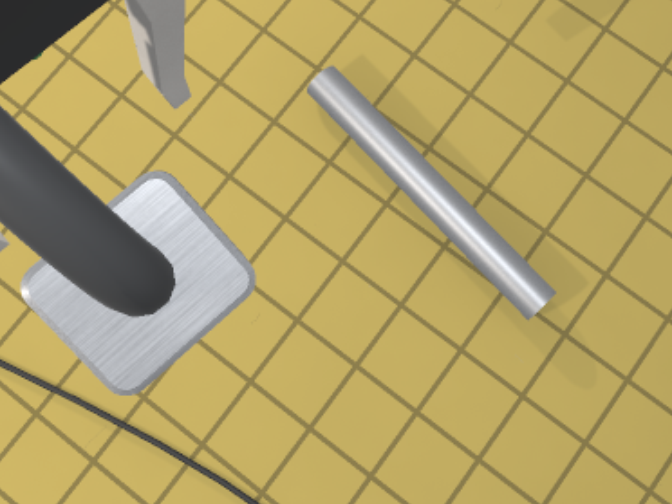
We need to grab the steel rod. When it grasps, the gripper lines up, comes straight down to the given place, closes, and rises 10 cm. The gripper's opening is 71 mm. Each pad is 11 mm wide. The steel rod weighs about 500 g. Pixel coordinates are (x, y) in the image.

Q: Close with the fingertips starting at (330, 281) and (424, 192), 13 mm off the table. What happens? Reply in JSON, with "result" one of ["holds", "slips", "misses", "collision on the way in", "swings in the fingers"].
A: {"result": "collision on the way in"}
